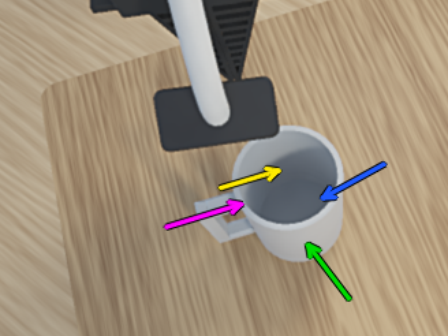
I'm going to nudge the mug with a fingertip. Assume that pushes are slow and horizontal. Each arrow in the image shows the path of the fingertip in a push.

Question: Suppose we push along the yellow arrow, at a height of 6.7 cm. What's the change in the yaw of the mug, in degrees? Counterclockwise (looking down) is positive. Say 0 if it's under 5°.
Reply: -31
